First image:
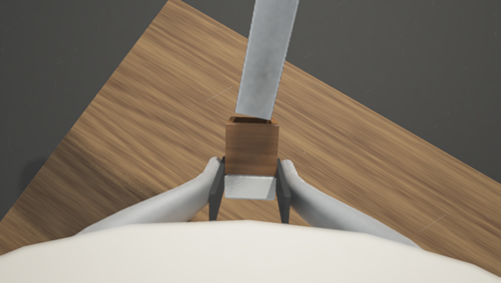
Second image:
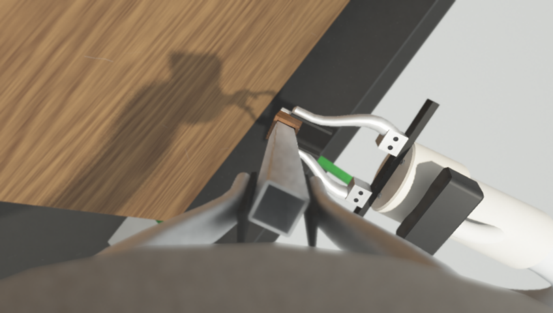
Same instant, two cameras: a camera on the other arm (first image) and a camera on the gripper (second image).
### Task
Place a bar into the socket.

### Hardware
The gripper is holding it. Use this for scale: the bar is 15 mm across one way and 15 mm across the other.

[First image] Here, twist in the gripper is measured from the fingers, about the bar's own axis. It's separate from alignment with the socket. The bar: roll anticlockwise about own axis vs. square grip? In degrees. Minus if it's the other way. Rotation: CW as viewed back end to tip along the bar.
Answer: -24
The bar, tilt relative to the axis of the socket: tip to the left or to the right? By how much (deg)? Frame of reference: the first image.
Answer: 10 deg left
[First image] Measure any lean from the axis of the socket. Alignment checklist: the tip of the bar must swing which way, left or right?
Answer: right
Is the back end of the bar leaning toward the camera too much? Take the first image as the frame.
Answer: Yes
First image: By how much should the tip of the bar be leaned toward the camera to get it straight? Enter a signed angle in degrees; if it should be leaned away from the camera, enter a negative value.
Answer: 7°
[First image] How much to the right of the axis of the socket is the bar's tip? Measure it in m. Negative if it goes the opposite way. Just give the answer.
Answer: 0.0003
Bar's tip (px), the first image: [253, 112]
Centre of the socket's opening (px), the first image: [252, 120]
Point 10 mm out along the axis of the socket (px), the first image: [253, 96]
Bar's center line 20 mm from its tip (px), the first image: [263, 64]
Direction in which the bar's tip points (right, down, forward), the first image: [-0.20, 0.92, 0.34]
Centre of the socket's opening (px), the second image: [282, 132]
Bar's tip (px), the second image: [281, 133]
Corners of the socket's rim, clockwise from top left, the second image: [277, 119], [295, 128], [287, 145], [269, 137]
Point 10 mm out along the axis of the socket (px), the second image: [280, 136]
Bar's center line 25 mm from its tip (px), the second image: [281, 139]
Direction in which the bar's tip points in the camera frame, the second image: [0.03, -0.25, 0.97]
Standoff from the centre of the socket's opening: 0.0035 m
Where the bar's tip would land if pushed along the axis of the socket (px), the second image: [282, 132]
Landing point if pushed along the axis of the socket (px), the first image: [253, 120]
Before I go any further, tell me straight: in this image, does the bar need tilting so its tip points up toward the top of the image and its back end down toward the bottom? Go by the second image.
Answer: Yes
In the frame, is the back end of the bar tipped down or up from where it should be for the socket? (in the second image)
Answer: up
